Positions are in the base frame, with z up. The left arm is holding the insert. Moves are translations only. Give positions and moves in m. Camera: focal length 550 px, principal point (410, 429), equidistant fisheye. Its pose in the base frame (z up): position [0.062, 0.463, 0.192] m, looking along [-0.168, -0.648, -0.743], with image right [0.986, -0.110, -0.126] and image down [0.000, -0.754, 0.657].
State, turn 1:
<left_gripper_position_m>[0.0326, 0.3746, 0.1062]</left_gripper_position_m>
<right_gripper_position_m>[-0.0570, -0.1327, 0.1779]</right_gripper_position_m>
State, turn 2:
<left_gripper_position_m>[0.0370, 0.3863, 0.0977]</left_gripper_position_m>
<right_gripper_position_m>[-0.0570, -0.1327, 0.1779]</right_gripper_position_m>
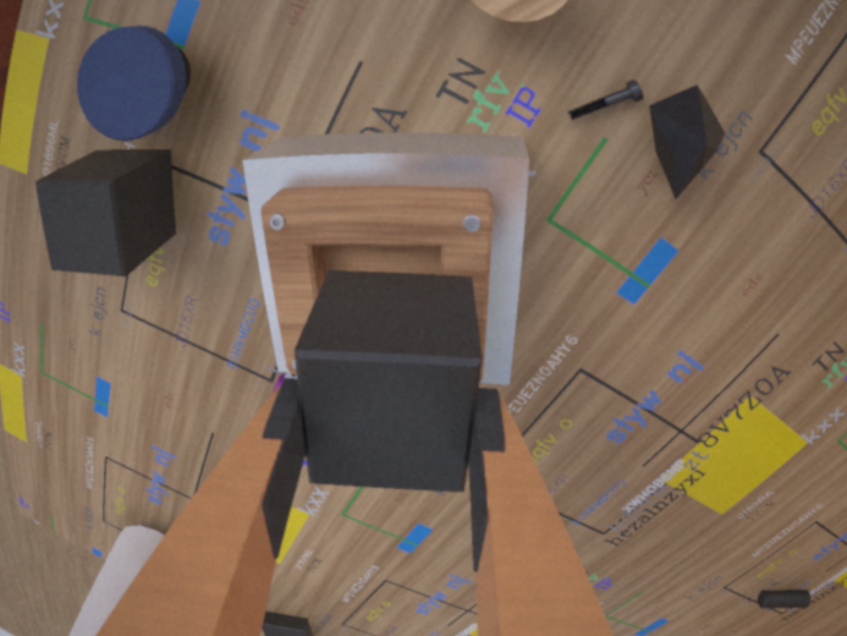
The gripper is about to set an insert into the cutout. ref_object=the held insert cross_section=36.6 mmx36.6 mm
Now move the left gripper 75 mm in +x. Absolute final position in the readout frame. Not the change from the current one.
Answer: [0.1120, 0.3863, 0.0977]
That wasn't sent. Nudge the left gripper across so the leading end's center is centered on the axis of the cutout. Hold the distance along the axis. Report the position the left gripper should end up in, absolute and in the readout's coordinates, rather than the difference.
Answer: [0.0283, 0.3866, 0.0977]
